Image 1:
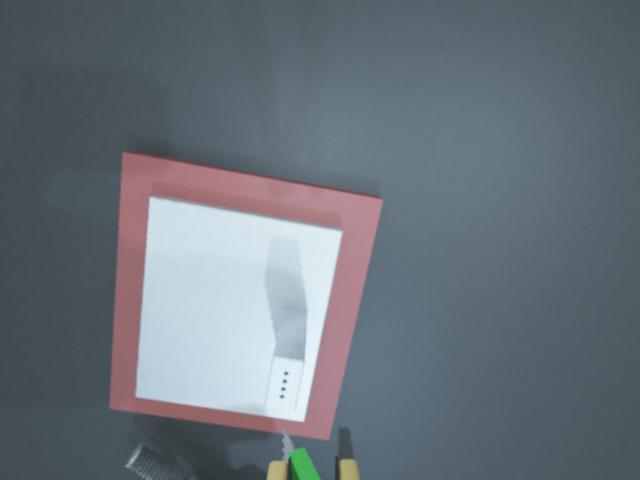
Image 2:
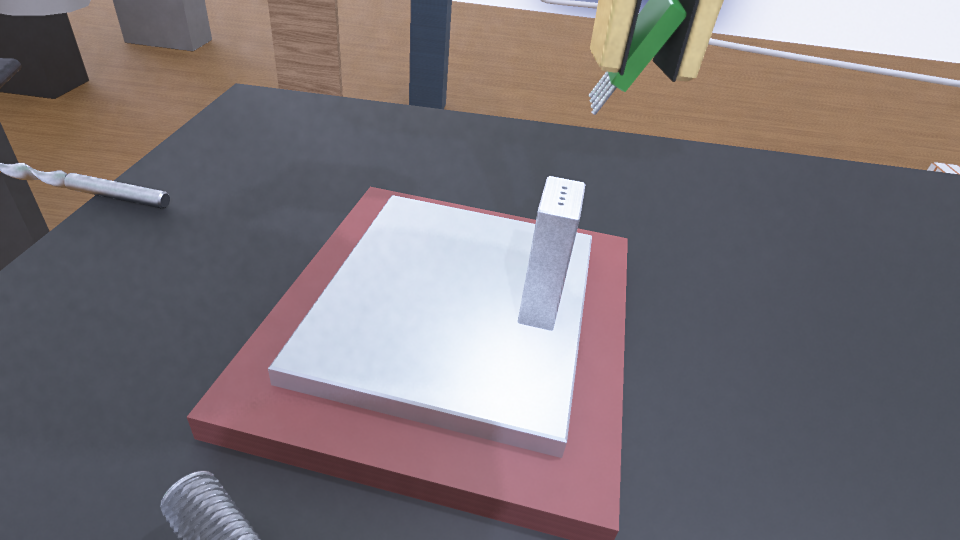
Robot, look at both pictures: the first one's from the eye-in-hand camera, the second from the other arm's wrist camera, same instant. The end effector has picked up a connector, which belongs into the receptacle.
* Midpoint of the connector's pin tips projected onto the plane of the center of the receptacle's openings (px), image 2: (571, 196)

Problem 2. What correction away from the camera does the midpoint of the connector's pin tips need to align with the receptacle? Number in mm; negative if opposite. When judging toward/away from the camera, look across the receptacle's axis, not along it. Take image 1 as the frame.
0.4
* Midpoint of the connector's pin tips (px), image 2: (592, 104)
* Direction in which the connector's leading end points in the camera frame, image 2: [-0.50, 0.62, 0.60]
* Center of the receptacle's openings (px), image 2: (563, 195)
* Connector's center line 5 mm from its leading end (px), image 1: (292, 462)
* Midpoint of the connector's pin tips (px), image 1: (284, 444)
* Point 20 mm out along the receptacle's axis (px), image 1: (276, 439)

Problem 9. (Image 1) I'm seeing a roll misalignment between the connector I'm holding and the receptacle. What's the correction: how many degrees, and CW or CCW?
10° CW

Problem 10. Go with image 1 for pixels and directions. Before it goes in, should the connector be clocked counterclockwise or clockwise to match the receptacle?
clockwise
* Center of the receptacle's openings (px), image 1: (284, 385)
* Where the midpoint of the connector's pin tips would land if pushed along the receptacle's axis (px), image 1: (291, 385)
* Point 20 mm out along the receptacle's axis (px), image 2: (580, 110)

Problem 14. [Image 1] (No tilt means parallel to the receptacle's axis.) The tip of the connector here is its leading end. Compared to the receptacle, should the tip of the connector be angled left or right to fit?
Right.

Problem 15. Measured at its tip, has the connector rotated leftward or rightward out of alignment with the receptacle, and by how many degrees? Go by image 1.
Leftward, 25°
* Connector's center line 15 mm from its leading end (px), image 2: (641, 40)
